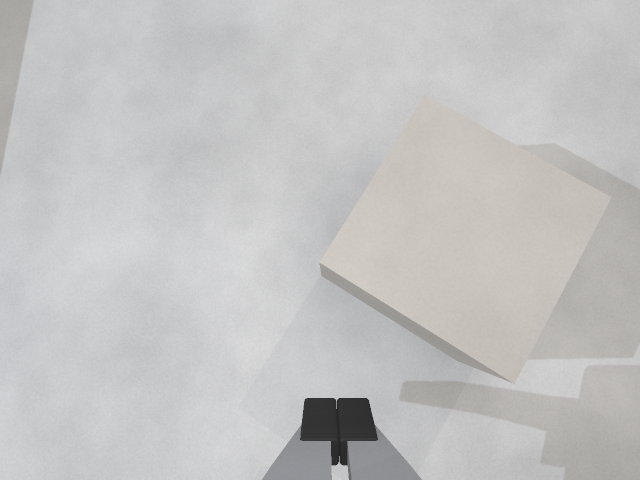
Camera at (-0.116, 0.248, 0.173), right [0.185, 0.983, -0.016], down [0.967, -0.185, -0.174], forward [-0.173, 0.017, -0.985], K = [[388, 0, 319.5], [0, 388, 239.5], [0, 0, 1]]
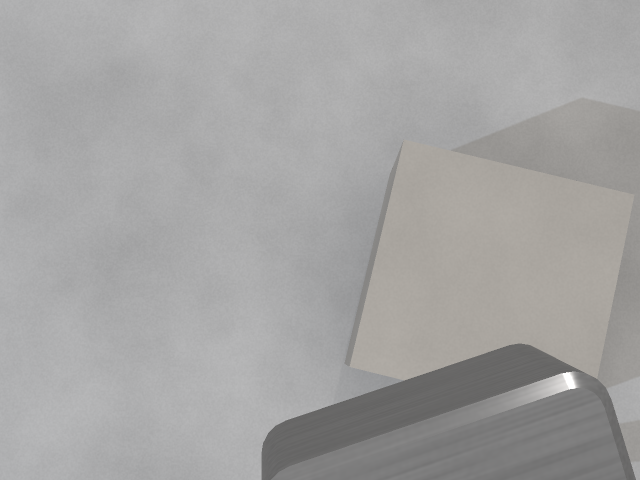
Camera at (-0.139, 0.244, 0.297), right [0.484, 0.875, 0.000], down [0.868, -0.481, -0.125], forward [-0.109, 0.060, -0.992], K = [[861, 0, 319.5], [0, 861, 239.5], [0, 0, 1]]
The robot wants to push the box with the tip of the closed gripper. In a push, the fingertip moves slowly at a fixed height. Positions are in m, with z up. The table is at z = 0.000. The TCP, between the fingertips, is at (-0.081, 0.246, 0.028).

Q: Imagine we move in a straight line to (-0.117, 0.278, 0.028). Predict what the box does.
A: It slides along with almost no turn.

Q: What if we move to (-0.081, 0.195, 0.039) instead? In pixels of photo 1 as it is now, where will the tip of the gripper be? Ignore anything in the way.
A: (182, 447)

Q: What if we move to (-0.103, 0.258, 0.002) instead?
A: (353, 334)
